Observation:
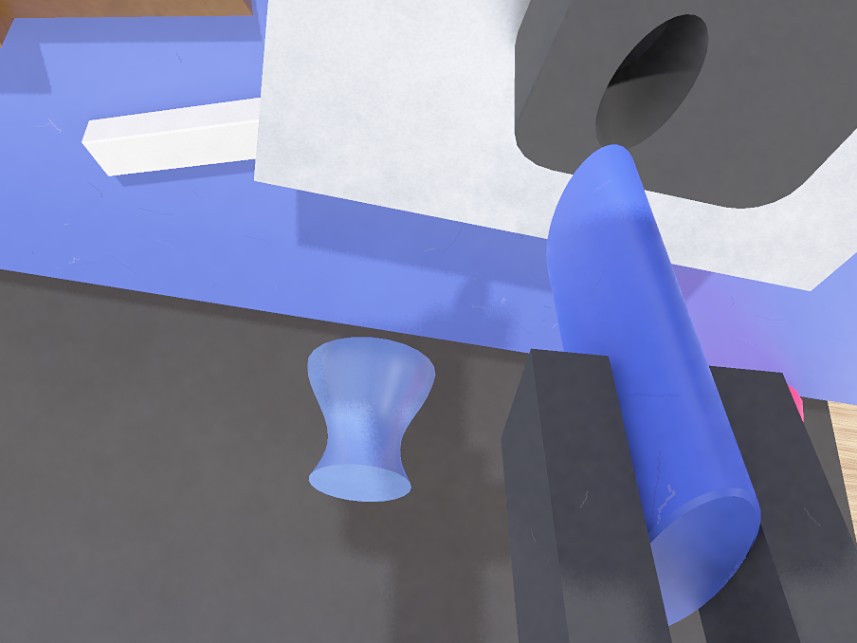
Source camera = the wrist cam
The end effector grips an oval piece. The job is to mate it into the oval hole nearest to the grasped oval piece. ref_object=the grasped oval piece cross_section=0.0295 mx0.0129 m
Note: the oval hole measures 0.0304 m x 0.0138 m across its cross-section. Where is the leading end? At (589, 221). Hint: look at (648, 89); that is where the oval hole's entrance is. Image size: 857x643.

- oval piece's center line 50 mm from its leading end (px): (652, 458)
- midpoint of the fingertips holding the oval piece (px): (635, 406)
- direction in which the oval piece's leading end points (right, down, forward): [-0.01, -0.71, 0.70]
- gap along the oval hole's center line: 21.6 mm
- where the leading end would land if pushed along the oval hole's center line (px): (584, 127)
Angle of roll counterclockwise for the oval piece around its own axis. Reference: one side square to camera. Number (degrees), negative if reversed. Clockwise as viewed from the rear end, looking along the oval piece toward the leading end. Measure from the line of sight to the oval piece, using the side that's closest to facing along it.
-28
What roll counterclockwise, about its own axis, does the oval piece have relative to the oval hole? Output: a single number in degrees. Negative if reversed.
6
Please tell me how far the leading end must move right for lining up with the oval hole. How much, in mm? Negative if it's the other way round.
11.3
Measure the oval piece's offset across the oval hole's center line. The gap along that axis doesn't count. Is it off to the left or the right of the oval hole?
left
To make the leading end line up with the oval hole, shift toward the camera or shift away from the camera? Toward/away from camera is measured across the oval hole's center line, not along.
toward
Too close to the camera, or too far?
Too far.
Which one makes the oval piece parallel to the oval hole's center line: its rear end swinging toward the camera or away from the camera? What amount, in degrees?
away, 14°
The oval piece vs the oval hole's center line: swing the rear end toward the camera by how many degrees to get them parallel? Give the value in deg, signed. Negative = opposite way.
-14
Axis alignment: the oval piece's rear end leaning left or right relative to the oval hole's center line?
right
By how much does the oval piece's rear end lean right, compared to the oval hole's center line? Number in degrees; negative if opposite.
8
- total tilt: 16°
